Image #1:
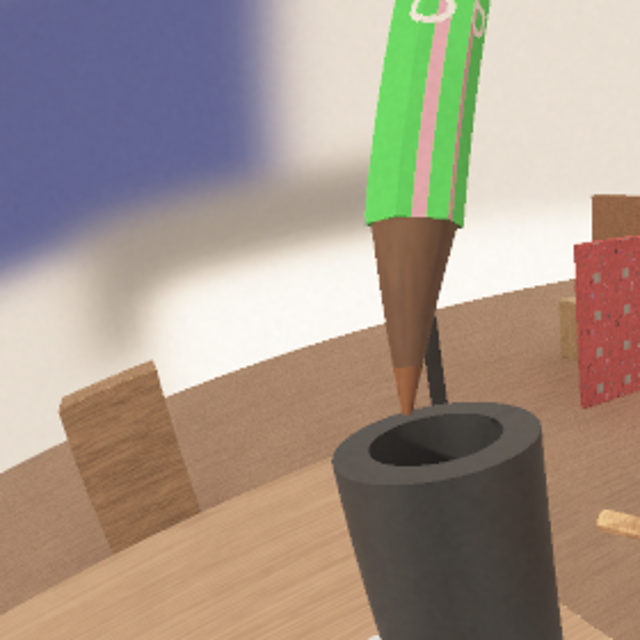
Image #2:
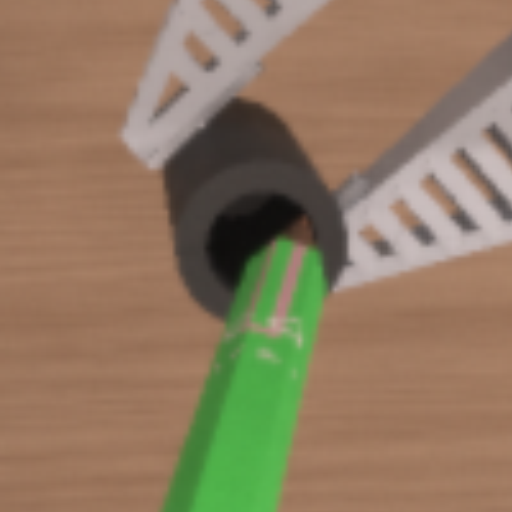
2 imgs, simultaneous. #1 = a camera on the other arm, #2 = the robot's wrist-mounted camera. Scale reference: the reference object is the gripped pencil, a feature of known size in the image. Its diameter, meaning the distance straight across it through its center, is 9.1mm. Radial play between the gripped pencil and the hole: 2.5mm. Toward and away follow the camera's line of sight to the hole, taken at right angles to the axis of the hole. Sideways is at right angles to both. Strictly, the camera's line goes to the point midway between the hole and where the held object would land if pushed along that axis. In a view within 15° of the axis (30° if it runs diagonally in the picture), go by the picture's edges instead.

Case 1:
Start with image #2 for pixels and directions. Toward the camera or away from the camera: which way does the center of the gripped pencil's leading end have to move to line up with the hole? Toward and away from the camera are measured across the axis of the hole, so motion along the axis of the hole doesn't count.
Away

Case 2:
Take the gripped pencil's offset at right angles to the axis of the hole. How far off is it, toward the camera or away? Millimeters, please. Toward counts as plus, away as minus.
+2 mm

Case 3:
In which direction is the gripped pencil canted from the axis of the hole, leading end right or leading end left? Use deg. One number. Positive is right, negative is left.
+15

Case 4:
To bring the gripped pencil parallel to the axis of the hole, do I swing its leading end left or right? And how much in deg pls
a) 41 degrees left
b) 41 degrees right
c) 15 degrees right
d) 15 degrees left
d

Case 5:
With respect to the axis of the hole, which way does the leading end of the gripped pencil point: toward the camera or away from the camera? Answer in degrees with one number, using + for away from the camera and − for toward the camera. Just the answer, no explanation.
-1

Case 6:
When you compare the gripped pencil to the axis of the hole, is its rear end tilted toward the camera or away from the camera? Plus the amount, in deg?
1 degree away
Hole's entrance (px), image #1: (435, 437)
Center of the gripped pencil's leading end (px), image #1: (407, 414)
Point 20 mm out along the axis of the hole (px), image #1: (411, 239)
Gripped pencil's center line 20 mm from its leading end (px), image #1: (417, 194)
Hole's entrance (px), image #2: (261, 246)
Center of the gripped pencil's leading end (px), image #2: (303, 220)
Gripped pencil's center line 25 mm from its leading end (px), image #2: (278, 304)
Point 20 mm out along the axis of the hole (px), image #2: (279, 291)
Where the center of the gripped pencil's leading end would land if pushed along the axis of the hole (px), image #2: (298, 211)
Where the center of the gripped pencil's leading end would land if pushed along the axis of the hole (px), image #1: (415, 463)
